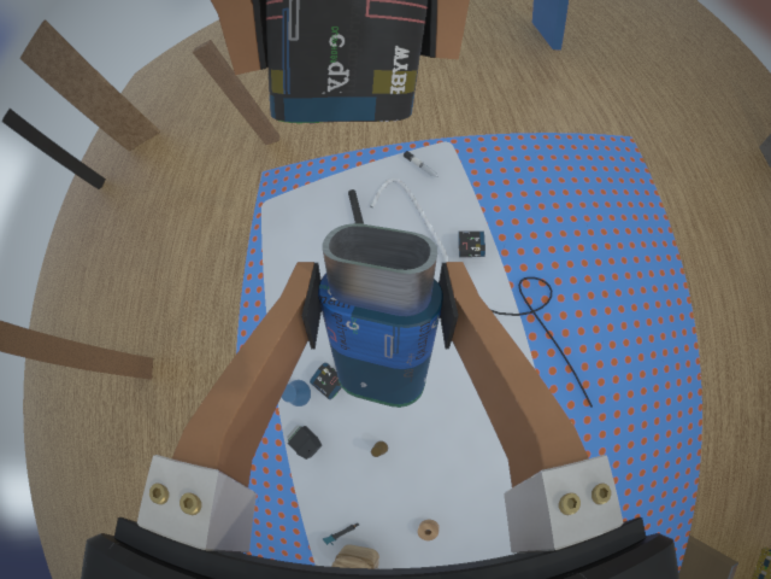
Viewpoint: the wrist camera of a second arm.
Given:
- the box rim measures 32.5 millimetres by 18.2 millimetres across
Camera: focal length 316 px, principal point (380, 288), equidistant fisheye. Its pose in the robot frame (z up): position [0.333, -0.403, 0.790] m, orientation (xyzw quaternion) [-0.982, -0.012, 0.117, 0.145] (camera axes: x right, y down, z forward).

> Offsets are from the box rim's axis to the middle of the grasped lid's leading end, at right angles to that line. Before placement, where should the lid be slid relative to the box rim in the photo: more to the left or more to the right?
It should be slid more to the right.

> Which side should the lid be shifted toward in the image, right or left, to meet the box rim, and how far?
Right, 8.1 mm

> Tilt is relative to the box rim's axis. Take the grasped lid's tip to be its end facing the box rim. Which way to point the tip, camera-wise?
Toward the camera.

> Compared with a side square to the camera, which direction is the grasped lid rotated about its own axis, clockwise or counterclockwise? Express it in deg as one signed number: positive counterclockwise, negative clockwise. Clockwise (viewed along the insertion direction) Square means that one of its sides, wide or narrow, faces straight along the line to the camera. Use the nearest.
+6.4

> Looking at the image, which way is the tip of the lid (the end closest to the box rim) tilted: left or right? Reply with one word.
left

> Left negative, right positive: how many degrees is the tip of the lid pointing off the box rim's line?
-5.4°

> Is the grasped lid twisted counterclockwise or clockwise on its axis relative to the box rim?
Counterclockwise

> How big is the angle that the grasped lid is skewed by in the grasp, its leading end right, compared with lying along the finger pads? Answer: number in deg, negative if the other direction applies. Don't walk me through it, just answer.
-5.1

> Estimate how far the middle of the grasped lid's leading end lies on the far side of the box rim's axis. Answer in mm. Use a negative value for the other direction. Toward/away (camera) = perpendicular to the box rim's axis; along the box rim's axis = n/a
+13.7

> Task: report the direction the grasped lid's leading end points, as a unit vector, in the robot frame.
[-0.26, -0.43, -0.86]

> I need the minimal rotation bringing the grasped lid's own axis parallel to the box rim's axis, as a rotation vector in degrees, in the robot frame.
[-1, -5, 3]

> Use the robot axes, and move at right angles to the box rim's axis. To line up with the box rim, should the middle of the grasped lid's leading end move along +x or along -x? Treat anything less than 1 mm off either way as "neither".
+x

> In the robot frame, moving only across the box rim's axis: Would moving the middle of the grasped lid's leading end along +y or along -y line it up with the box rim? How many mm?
-y, 11.0 mm

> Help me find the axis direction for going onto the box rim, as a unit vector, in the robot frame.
[-0.16, -0.46, -0.87]

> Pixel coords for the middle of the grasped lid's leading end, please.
(341, 109)

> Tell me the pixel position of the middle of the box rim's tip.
(379, 245)

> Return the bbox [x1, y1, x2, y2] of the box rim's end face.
[322, 223, 437, 273]

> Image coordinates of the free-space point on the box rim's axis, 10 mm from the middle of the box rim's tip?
(378, 215)

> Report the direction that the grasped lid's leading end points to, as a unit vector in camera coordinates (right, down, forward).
[-0.09, 0.67, 0.74]

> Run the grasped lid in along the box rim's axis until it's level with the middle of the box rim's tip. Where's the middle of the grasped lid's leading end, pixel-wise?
(349, 220)

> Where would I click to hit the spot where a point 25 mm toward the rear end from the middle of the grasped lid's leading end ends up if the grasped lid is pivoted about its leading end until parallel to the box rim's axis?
(336, 15)

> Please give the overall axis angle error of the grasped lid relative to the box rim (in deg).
6.0°
